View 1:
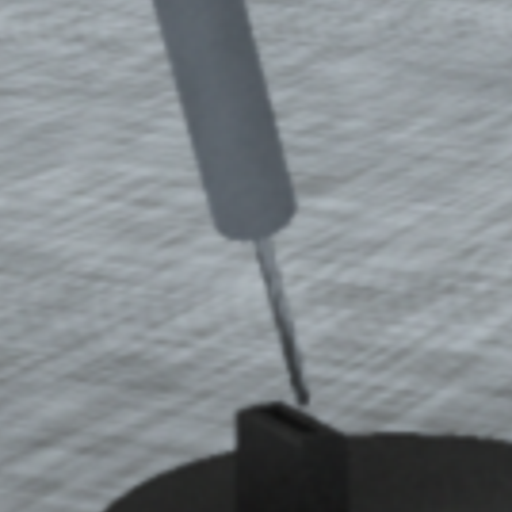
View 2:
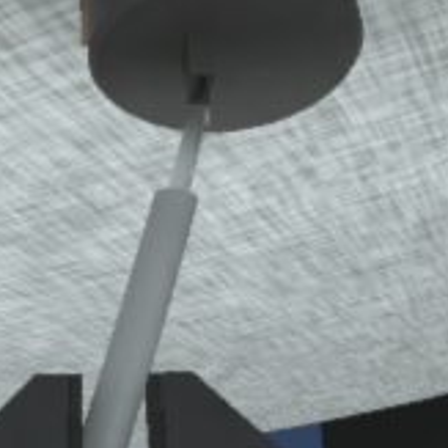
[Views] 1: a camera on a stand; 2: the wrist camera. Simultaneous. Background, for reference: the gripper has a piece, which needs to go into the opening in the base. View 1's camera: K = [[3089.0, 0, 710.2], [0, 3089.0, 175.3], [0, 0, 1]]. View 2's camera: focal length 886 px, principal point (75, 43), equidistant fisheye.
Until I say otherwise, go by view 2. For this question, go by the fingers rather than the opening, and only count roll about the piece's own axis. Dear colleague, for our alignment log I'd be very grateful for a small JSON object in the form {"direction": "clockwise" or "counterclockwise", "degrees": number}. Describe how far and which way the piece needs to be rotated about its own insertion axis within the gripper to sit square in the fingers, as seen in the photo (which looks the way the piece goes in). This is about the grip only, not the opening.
{"direction": "counterclockwise", "degrees": 27}
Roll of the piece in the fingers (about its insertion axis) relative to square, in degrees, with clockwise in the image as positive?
27°
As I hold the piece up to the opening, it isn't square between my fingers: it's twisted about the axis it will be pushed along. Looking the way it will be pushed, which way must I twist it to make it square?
Counterclockwise
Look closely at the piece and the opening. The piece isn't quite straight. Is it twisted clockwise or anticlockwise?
clockwise
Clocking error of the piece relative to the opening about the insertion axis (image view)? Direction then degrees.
CW 28 deg
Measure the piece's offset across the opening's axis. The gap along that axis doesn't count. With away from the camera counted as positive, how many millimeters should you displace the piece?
-2.1 mm
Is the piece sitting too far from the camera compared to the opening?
Yes
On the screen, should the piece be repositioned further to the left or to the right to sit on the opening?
It should be repositioned further to the right.
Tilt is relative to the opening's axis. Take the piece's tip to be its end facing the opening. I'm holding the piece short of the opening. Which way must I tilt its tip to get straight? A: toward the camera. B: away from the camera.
B
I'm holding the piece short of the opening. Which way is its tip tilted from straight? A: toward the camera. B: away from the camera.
A
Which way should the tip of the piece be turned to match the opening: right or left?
Left
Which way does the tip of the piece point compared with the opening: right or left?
Right
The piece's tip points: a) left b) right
b
